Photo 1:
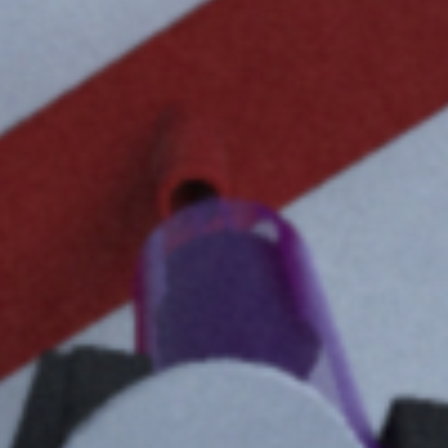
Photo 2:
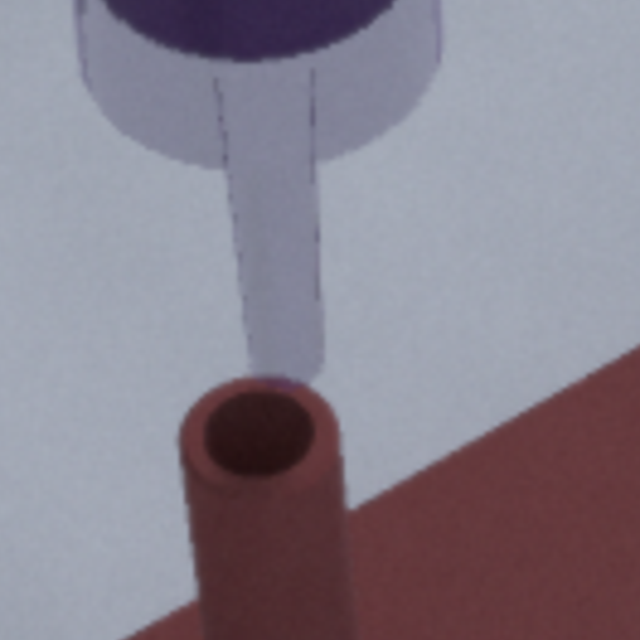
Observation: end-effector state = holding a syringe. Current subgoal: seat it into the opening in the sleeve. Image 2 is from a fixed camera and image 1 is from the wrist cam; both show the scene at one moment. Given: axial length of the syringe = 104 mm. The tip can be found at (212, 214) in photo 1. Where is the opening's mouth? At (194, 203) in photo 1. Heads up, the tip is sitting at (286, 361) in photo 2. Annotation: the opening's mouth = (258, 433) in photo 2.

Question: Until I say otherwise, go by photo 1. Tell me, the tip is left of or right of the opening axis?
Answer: right
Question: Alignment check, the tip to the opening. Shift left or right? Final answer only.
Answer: left
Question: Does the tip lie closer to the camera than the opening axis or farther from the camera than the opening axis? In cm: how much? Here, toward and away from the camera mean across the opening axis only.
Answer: closer, 0.04 cm
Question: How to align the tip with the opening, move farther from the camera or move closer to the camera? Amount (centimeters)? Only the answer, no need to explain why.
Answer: farther, 0.04 cm
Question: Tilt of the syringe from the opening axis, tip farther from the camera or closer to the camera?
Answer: farther
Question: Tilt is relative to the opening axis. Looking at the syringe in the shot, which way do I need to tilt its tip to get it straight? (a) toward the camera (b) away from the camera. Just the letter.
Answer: a
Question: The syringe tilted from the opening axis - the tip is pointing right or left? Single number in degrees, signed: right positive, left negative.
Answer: -1
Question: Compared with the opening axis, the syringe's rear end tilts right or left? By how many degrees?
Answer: right, 1°
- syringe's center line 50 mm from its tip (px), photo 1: (243, 385)
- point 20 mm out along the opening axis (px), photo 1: (200, 266)
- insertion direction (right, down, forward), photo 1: [-0.07, -0.46, 0.89]
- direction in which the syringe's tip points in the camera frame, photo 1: [-0.09, -0.41, 0.91]
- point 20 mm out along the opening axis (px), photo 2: (232, 200)
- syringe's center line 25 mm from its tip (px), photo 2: (260, 39)
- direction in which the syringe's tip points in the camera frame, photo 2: [0.00, 0.62, 0.78]
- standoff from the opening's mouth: 0.55 cm
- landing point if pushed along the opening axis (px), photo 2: (293, 424)
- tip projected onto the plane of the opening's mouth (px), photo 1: (210, 198)
